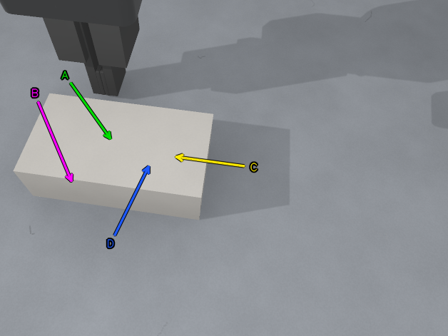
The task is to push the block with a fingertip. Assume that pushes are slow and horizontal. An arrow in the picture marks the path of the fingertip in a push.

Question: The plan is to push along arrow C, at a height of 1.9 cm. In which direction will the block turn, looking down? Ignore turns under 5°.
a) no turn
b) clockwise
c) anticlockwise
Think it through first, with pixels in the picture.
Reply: The push goes from [243, 166] to [176, 156].
In the picture, it goes mostly left.
The center of mass is at [122, 155]. Projected to the push's height, it's at [121, 149].
The push's line passes through the center of mass.
Pushing left, through the center of mass, slides it with almost no turn.
Answer: a
